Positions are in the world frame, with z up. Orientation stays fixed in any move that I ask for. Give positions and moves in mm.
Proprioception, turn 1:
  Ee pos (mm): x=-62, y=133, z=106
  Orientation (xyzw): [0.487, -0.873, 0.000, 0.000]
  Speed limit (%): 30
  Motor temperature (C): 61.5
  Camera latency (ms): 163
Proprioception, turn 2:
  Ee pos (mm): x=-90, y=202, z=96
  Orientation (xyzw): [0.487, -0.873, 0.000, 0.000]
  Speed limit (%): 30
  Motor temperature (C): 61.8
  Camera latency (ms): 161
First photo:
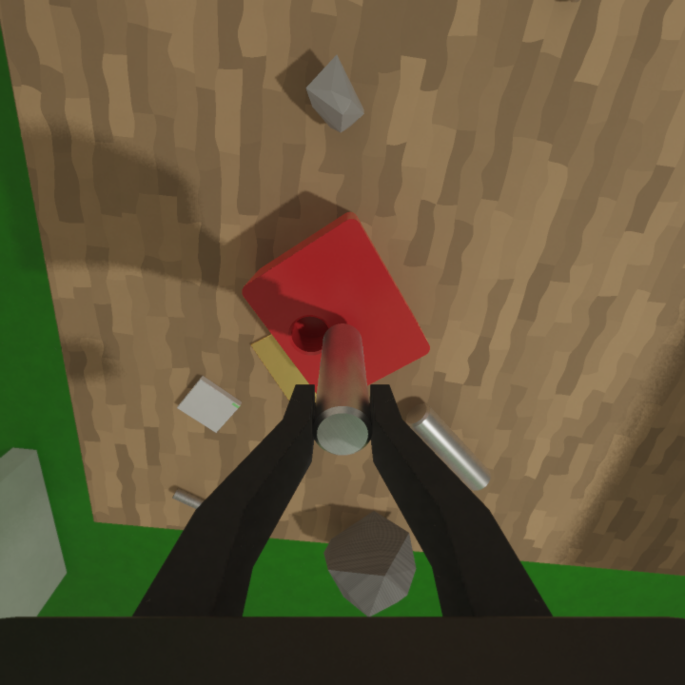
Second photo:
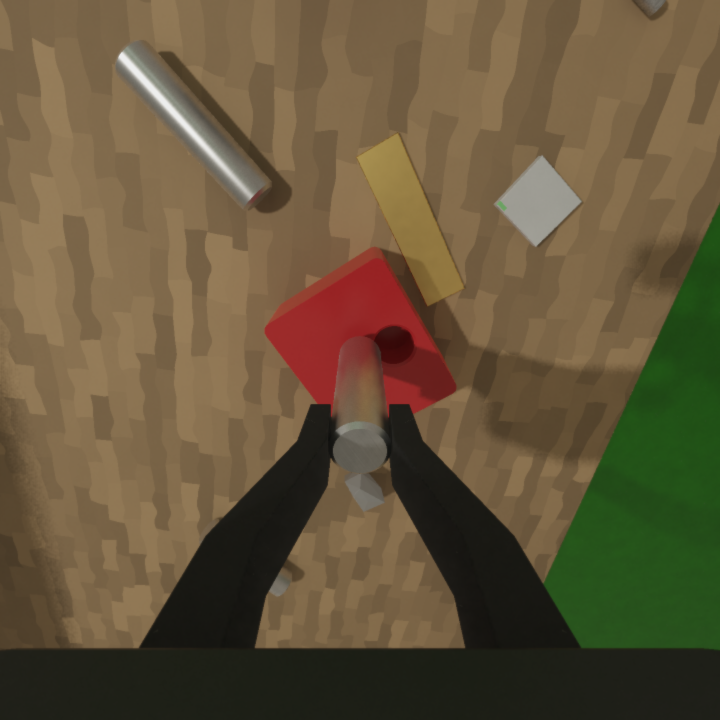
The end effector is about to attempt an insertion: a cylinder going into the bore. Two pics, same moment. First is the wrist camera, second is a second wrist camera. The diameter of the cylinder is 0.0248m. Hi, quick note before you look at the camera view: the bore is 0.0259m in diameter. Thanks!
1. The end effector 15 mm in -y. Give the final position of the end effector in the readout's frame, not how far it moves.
x=-90, y=187, z=96
